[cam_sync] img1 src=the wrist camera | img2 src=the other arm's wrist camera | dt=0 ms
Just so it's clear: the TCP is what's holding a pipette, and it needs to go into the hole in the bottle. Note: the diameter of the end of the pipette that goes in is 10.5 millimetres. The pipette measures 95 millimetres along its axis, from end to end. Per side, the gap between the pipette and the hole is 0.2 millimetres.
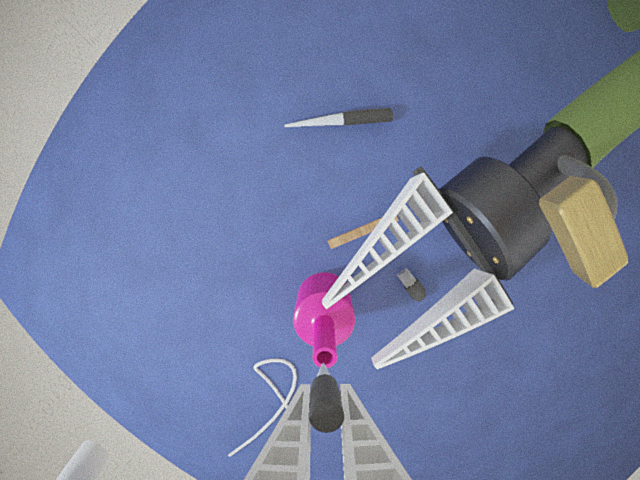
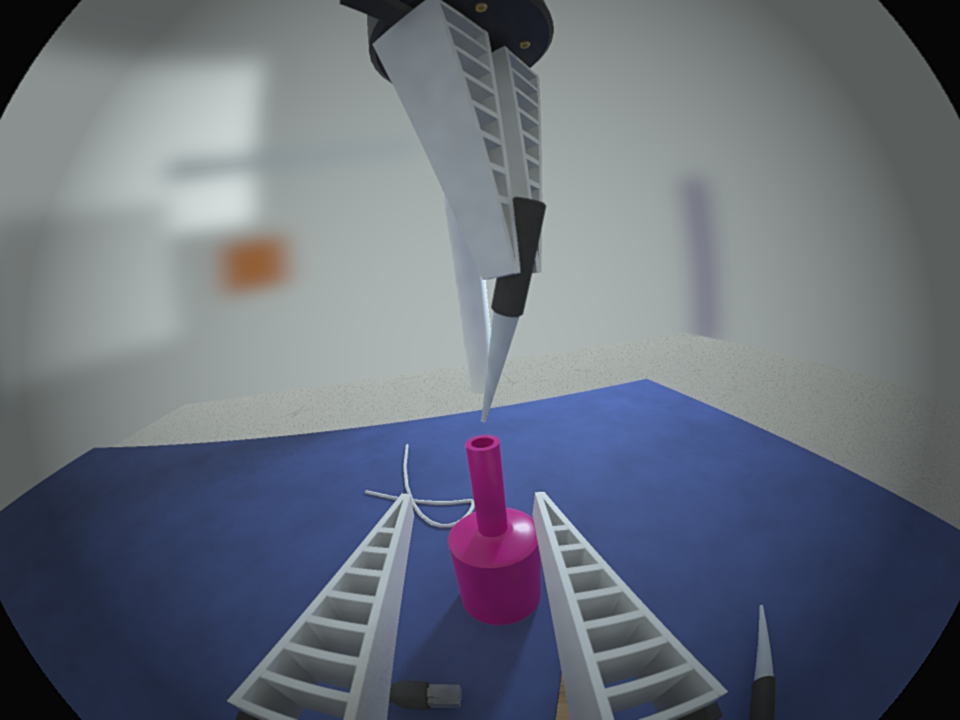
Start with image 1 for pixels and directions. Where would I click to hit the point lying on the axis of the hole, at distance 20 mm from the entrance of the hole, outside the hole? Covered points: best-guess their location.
[325, 374]

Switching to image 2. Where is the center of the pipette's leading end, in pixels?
[483, 420]

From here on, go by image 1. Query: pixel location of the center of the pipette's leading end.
[323, 365]

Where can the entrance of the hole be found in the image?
[324, 357]

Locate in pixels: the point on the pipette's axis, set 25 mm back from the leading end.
[323, 374]

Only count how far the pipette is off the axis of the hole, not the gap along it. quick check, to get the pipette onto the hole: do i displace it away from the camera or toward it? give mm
away from the camera, 1.2 mm

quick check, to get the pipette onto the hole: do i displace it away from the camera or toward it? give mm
away from the camera, 1.2 mm

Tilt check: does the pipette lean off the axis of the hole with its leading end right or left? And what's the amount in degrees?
0.7 degrees left

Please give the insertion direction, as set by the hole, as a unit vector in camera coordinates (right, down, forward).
[-0.03, -0.22, 0.98]

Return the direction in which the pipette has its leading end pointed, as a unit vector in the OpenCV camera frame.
[-0.04, 0.14, 0.99]

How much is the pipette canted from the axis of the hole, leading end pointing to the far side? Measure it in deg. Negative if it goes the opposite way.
20.6

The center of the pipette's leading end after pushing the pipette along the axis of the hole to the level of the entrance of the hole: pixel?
[323, 356]

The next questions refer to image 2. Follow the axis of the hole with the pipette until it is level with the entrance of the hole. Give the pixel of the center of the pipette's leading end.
[485, 442]

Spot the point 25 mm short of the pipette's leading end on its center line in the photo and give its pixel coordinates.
[494, 372]

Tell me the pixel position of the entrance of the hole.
[482, 442]

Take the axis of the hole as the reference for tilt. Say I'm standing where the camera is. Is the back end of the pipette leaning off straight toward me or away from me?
Toward
